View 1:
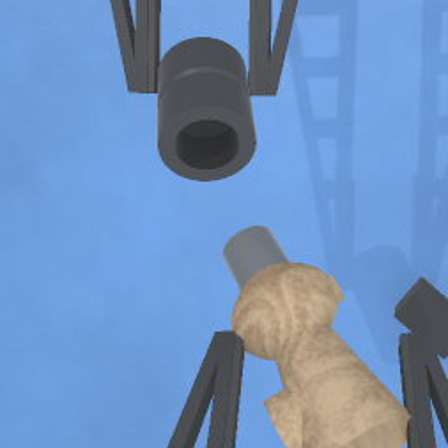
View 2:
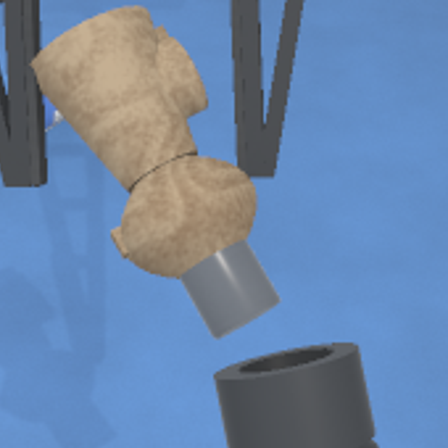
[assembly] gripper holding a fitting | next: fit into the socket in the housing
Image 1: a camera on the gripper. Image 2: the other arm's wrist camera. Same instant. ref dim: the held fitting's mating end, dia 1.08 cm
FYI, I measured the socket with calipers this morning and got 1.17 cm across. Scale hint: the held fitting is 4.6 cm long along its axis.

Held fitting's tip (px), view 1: [246, 243]
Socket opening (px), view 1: [207, 145]
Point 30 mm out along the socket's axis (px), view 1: [216, 272]
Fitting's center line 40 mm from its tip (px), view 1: [347, 422]
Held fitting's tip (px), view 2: [248, 320]
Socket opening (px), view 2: [286, 360]
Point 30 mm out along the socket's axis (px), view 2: [237, 112]
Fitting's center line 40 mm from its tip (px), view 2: [109, 78]
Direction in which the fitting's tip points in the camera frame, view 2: [0.51, 0.85, -0.14]
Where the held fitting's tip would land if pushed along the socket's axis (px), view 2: [252, 341]
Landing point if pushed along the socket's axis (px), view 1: [245, 233]

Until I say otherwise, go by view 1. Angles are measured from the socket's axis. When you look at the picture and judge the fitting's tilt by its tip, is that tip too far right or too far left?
The tip is too far left.

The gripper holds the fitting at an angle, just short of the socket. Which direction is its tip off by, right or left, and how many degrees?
Left, 19 degrees

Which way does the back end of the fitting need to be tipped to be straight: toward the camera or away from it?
The back end needs to be tipped toward the camera.

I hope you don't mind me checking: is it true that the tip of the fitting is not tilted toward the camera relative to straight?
No

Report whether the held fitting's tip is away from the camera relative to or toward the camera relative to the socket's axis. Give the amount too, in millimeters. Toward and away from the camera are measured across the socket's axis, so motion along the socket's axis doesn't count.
Away, 23.6 mm

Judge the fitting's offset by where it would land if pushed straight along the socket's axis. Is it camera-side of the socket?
No.

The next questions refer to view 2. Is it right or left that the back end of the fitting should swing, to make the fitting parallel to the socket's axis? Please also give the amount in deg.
Right, 19°

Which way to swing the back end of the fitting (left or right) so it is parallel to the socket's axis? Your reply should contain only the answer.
Right
